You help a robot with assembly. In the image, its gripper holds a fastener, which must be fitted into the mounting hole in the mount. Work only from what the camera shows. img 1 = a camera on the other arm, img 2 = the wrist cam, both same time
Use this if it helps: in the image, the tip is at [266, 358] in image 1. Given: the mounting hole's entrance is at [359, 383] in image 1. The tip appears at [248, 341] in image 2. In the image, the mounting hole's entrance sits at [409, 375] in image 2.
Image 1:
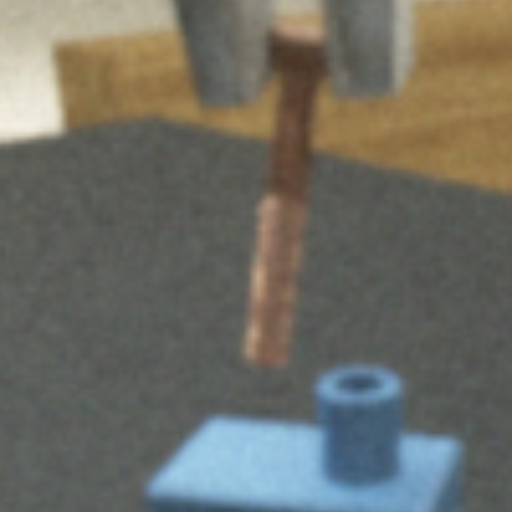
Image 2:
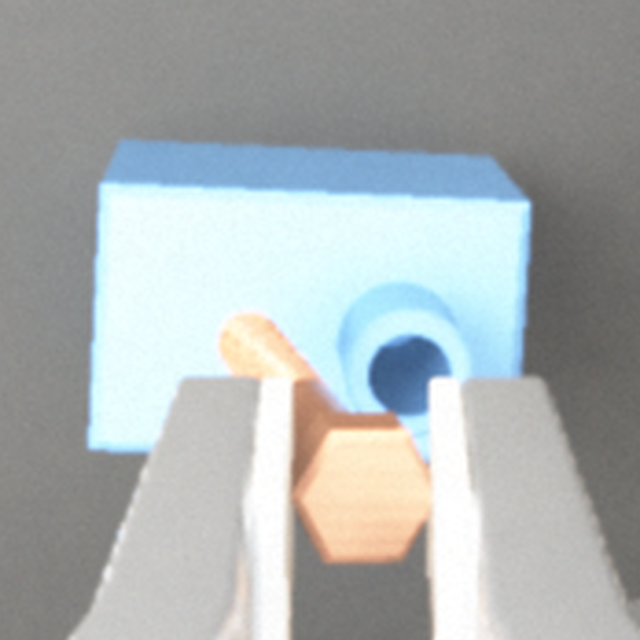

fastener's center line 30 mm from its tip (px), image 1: [296, 113]
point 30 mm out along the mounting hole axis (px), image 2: [448, 490]
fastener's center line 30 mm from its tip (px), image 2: [335, 454]

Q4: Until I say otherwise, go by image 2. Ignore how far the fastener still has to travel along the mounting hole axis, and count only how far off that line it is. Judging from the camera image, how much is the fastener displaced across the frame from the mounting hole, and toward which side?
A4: 12.2 mm toward the left
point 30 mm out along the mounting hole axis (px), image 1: [353, 126]

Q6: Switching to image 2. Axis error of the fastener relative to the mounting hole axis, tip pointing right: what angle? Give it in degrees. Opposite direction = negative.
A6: -10

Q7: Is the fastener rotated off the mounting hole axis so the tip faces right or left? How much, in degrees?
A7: left, 10°
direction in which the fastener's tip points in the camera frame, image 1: [-0.13, 0.87, 0.47]
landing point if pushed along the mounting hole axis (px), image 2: [248, 337]

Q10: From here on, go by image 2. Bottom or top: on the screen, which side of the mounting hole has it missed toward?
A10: top

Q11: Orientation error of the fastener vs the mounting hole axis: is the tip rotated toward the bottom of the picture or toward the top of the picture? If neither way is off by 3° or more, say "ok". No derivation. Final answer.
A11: ok

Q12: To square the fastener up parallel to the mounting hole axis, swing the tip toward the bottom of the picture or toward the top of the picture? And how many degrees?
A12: down, 1°
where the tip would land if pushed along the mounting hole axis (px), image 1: [267, 369]
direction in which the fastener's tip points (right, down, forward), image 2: [-0.21, -0.09, 0.97]
